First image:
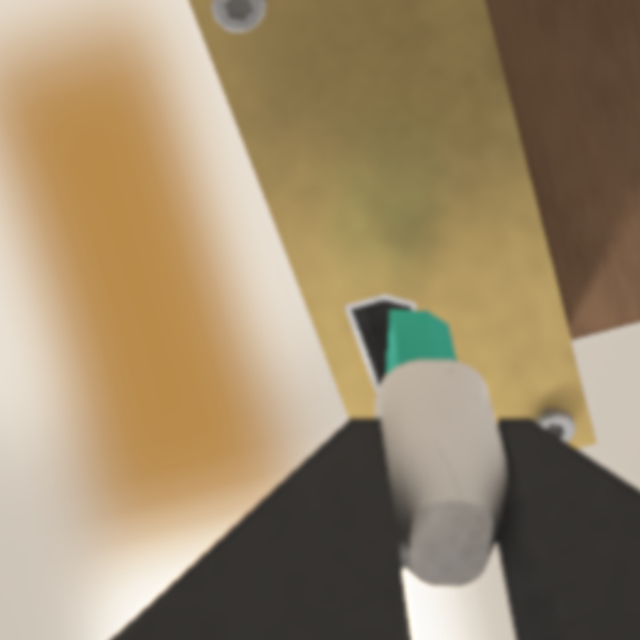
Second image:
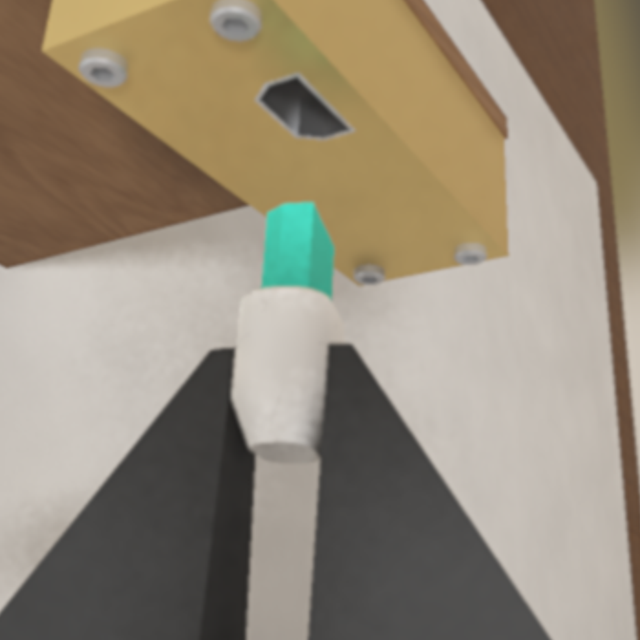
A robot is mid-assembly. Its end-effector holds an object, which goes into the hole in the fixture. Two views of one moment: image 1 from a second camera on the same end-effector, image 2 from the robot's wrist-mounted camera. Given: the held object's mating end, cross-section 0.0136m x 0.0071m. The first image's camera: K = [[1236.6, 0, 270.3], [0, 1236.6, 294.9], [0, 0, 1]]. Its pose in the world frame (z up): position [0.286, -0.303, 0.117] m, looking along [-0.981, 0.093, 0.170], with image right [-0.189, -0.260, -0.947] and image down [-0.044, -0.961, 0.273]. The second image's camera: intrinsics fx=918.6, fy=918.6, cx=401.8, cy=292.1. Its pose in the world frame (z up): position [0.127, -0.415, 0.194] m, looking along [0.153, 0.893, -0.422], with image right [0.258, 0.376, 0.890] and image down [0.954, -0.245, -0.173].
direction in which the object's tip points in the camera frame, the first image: [0.00, -0.53, 0.85]

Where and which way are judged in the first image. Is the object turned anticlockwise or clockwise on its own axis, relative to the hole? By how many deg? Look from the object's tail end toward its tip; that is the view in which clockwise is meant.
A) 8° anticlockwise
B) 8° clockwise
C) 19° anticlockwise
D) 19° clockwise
D

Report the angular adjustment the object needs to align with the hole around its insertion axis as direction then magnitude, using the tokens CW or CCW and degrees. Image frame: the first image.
CCW 19
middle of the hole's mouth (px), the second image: [301, 111]

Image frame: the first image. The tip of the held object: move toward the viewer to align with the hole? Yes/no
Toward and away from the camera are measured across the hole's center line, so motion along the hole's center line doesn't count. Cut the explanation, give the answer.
no

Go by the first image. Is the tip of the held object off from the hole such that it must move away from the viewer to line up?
yes
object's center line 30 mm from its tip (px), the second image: [287, 429]

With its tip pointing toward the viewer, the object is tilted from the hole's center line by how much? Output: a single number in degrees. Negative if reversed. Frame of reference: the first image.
0

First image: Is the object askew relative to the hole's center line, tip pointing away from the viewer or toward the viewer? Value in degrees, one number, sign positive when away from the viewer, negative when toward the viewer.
0
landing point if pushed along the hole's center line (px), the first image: [406, 294]

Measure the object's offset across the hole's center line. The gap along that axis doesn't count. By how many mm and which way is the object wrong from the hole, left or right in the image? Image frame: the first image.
2.8 mm right

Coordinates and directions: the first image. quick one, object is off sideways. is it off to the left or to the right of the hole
to the right
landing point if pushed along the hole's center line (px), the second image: [305, 141]
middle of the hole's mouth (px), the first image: [392, 342]
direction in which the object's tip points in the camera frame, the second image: [0.01, -0.92, 0.40]
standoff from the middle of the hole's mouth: 14.1 mm
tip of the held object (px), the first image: [416, 355]
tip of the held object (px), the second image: [300, 225]
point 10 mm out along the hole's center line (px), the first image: [399, 386]
